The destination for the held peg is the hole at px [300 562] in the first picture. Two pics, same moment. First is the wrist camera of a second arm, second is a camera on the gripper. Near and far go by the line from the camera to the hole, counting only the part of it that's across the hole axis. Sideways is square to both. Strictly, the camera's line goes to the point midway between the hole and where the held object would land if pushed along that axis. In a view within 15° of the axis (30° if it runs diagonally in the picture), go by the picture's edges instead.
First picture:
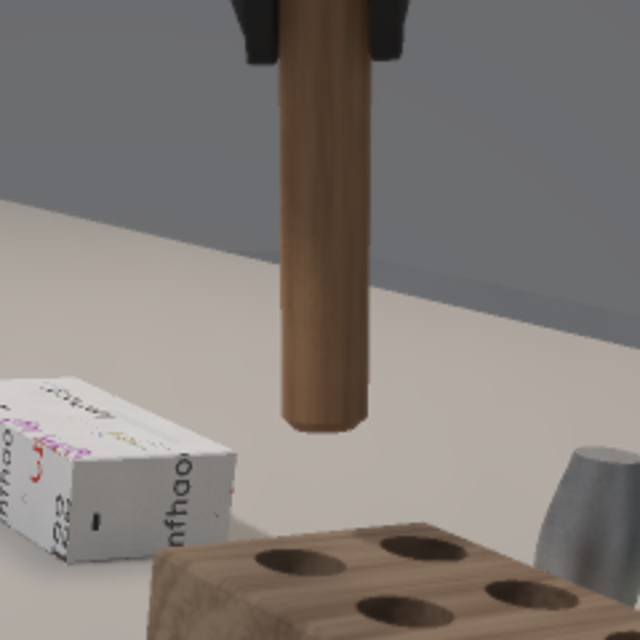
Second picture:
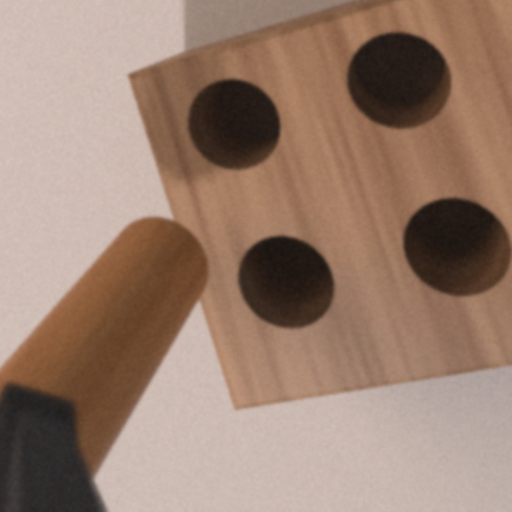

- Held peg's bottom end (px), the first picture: (324, 427)
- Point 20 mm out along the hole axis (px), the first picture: (314, 444)
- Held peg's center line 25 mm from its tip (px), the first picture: (324, 277)
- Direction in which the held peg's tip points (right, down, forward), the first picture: [0.04, 0.94, 0.34]
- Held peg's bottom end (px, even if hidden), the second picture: (163, 258)
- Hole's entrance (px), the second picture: (285, 282)
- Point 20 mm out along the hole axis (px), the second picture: (270, 322)
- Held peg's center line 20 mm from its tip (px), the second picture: (123, 314)
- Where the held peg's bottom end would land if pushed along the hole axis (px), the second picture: (188, 228)
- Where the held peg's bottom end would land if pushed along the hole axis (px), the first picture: (311, 535)
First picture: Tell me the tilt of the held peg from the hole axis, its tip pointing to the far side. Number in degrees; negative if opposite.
-1
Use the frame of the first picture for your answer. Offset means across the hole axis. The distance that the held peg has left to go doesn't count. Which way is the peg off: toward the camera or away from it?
Away from the camera, 17 mm.
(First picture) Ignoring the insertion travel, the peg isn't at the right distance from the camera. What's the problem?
It's too far from the camera.
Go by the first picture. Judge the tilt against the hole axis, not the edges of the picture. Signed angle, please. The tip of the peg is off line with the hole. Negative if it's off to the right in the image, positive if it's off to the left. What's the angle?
-7°
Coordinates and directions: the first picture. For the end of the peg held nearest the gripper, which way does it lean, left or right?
left
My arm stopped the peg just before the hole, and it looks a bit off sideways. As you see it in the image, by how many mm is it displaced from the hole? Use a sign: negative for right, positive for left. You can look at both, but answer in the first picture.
-1 mm
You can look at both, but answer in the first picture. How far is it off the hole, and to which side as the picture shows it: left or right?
1 mm to the right
